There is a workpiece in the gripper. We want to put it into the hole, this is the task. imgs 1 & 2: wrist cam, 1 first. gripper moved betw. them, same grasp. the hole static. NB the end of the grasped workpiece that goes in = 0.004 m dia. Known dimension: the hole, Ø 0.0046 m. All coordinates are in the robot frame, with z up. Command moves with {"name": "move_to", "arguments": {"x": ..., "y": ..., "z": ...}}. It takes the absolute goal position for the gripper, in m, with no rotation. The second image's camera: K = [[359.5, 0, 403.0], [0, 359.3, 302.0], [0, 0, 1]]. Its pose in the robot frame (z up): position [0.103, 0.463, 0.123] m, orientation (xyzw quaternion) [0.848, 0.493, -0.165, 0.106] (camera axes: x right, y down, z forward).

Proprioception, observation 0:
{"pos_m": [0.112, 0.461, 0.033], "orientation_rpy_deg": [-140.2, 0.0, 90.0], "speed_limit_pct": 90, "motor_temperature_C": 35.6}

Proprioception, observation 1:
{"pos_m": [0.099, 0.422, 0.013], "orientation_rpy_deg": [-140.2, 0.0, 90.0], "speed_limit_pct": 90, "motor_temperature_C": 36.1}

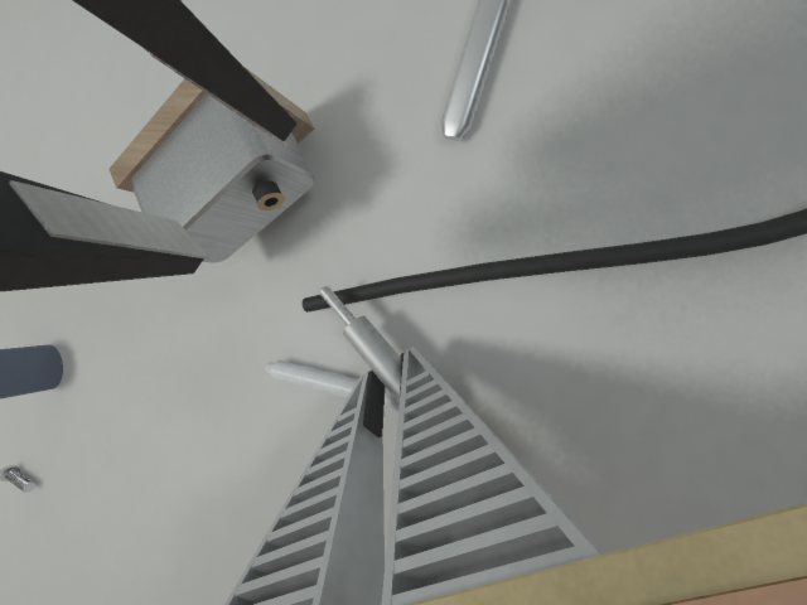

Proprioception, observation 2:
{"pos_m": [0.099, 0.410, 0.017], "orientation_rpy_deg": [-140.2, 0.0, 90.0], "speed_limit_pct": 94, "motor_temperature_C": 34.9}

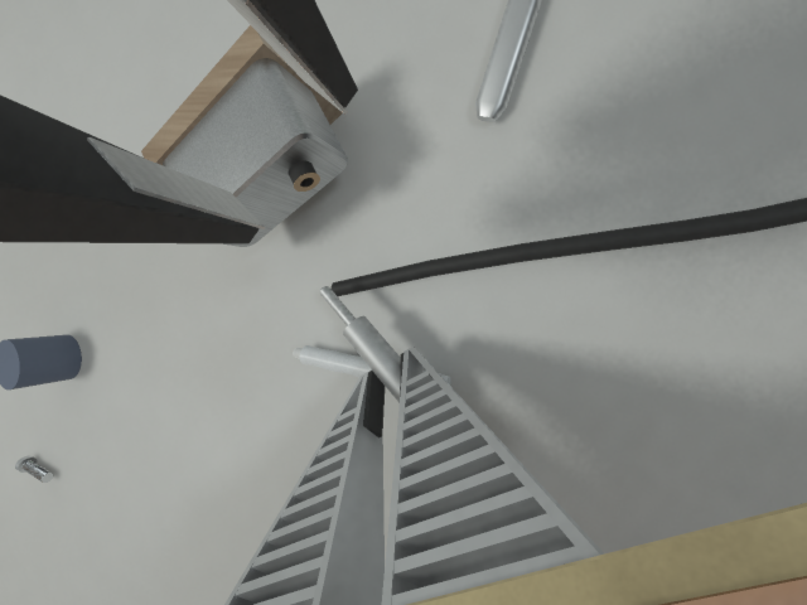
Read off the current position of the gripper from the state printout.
[0.099, 0.410, 0.017]
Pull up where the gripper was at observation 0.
[0.112, 0.461, 0.033]
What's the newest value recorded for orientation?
[-140.2, 0.0, 90.0]
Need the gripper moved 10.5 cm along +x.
{"name": "move_to", "arguments": {"x": 0.204, "y": 0.410, "z": 0.017}}
